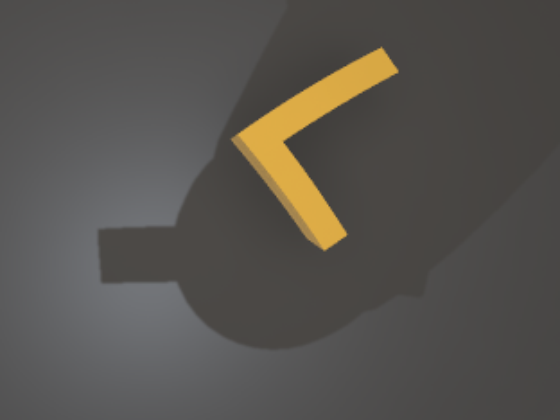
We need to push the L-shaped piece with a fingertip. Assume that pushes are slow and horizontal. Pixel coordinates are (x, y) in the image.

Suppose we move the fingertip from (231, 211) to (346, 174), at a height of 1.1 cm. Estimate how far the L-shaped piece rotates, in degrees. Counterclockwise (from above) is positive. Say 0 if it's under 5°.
42

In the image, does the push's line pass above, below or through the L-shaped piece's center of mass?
Below it

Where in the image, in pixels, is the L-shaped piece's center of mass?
(306, 137)

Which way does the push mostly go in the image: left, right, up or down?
right
